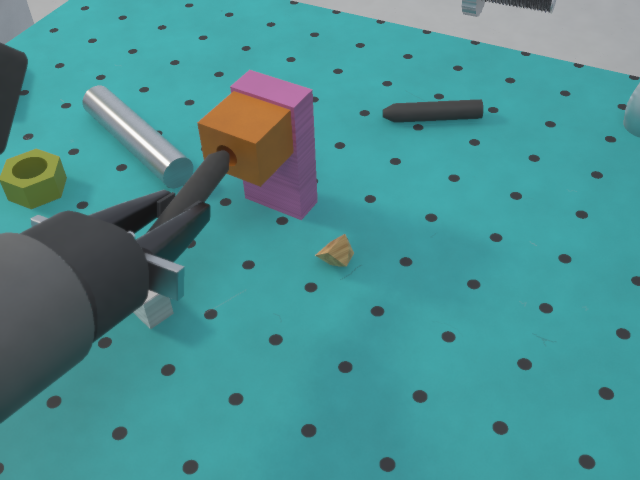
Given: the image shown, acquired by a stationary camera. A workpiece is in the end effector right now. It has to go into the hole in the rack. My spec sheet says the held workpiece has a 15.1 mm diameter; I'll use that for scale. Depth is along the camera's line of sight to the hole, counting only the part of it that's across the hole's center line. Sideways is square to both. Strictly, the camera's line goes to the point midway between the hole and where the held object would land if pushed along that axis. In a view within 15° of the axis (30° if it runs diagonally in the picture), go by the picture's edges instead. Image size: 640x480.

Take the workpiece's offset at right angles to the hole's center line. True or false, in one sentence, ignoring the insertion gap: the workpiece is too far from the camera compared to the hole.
False, it is not too far from the camera.
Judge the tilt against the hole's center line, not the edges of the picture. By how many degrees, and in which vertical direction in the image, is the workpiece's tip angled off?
7° up
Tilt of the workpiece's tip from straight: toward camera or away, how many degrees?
Away, 2°
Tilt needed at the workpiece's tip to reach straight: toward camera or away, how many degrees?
Toward, 2°
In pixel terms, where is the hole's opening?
(226, 155)
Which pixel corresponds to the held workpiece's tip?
(225, 154)
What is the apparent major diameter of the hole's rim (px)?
25 px
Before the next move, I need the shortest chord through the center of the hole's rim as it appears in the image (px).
15 px
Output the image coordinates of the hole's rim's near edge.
(232, 150)
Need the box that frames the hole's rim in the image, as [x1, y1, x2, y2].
[216, 145, 237, 166]
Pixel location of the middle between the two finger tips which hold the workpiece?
(186, 204)
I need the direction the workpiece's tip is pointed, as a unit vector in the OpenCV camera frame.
[0.41, -0.69, 0.60]
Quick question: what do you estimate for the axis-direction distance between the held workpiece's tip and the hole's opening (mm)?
3.6 mm
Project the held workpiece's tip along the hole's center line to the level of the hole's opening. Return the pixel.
(228, 151)
